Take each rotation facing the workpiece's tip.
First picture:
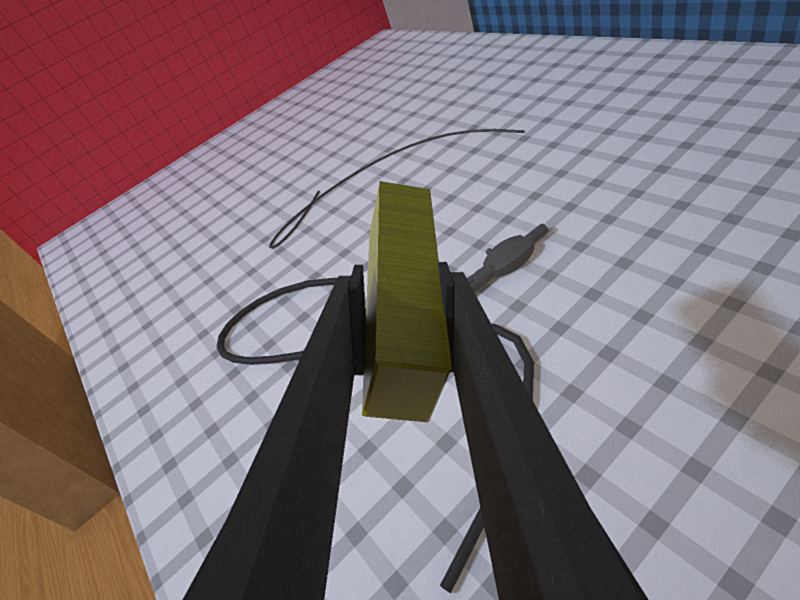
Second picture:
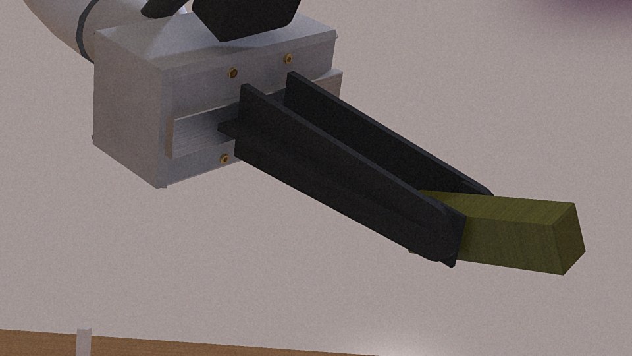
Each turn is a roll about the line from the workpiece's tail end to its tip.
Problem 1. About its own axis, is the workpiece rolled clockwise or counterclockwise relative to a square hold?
Counterclockwise

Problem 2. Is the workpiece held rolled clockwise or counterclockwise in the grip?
Counterclockwise
